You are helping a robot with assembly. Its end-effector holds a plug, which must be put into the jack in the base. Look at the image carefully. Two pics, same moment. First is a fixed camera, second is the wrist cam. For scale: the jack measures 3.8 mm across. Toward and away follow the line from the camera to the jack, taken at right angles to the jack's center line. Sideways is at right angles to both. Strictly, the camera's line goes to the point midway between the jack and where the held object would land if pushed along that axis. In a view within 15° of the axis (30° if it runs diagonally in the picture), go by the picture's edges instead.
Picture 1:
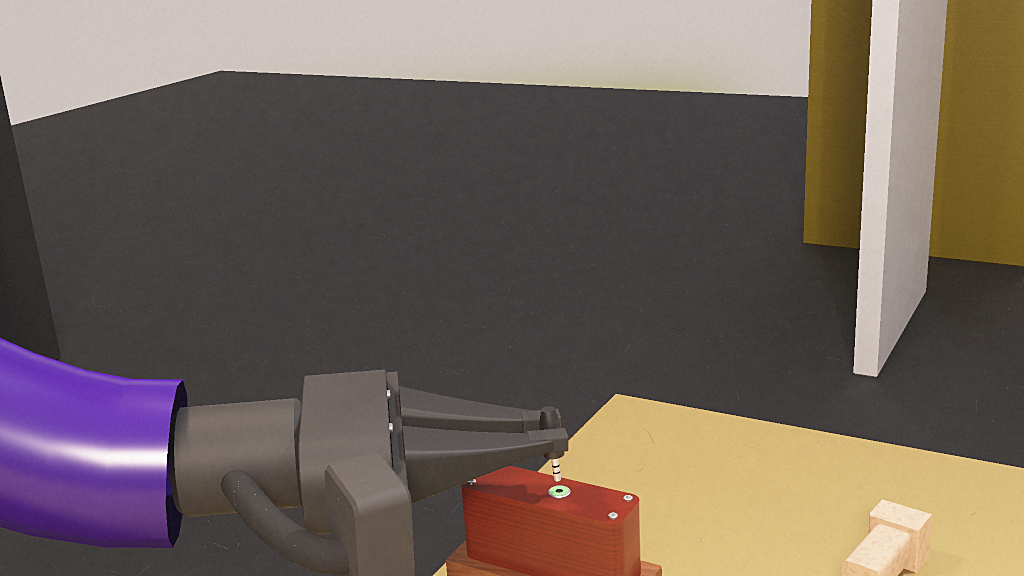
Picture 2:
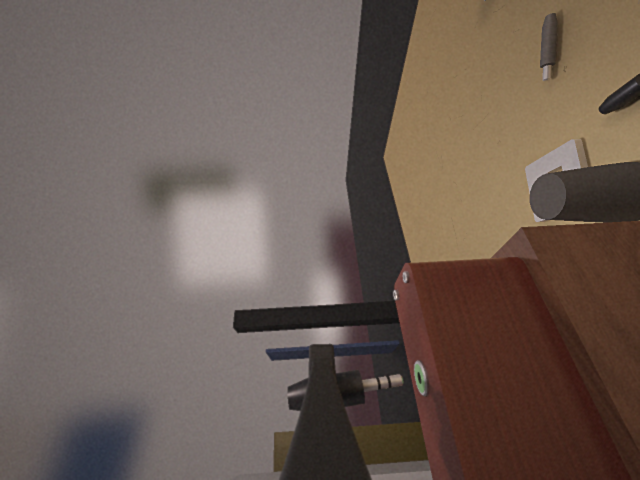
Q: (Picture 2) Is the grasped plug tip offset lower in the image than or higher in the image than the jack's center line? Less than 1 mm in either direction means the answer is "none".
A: none
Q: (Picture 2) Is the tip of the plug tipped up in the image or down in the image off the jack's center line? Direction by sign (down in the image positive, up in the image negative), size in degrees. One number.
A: -5
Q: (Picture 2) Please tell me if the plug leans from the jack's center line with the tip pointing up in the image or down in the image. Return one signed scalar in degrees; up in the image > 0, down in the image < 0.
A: 5
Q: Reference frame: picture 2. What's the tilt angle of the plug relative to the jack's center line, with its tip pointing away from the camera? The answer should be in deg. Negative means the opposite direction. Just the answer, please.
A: 1
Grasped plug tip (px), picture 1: [557, 480]
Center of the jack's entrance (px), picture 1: [559, 490]
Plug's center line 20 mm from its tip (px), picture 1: [552, 443]
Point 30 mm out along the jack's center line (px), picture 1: [556, 436]
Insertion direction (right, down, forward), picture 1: [0.06, 0.93, 0.35]
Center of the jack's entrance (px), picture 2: [419, 378]
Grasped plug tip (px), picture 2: [401, 379]
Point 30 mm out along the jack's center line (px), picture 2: [330, 384]
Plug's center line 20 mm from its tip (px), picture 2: [343, 389]
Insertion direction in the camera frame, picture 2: [1.00, -0.05, 0.03]
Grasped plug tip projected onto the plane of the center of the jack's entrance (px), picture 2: [420, 378]
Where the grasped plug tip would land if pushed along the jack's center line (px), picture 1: [558, 491]
